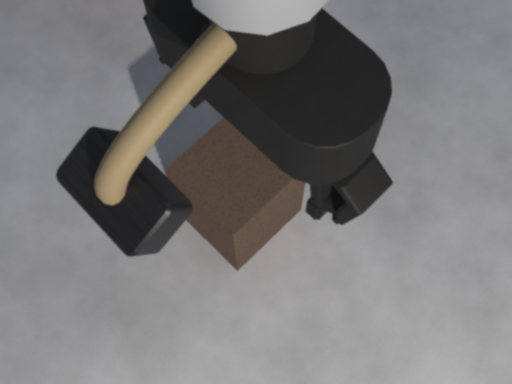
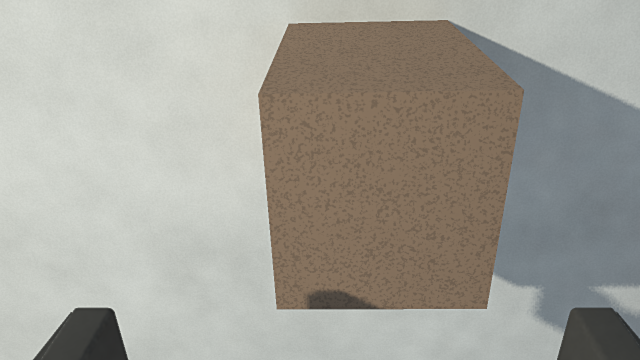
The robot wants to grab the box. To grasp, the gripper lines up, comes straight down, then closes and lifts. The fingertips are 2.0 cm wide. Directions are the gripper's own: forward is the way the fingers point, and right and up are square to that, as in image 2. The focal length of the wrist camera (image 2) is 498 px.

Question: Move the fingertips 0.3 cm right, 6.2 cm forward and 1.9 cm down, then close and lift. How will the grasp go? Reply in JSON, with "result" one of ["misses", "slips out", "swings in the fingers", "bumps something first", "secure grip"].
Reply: {"result": "secure grip"}

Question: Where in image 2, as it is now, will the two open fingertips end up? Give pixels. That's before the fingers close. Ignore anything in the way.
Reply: (213, 250) and (481, 248)
